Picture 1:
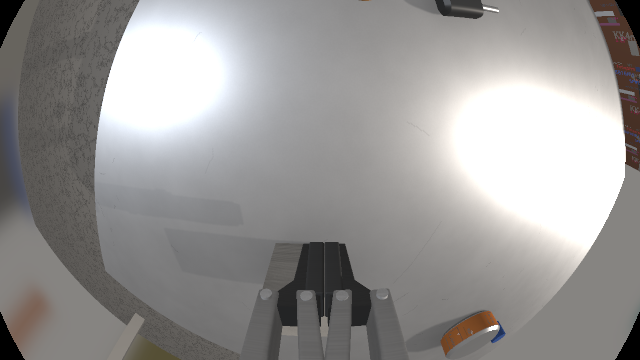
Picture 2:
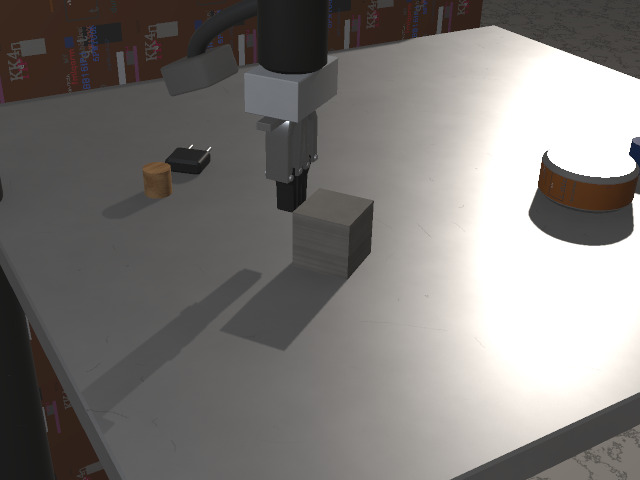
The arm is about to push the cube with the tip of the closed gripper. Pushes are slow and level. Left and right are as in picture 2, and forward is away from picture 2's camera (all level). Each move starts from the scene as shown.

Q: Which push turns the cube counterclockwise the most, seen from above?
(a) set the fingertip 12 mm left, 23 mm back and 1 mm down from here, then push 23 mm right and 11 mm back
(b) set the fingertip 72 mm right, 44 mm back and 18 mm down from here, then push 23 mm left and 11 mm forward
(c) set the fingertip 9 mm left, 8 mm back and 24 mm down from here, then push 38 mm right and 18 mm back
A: (a)

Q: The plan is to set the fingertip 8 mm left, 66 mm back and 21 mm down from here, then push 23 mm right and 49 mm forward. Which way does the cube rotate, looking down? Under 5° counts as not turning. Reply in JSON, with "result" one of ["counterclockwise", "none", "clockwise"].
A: {"result": "clockwise"}

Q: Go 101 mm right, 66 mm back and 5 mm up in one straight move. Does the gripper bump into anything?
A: Yes

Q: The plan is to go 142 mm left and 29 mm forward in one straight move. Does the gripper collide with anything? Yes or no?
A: No
